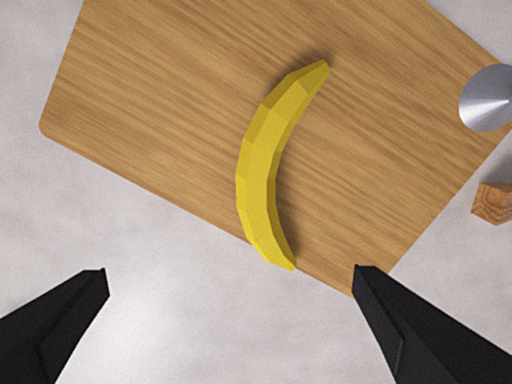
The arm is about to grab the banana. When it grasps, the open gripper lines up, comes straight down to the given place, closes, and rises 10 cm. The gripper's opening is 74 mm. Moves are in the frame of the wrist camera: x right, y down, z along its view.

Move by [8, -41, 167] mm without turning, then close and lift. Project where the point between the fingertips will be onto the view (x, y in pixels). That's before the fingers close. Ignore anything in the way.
[256, 176]

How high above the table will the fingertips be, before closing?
10 mm

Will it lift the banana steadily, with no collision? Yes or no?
Yes

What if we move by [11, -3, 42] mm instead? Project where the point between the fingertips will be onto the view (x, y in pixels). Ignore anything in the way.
[262, 245]

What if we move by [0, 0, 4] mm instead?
[232, 276]

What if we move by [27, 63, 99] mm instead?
[287, 331]

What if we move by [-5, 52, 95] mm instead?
[235, 317]
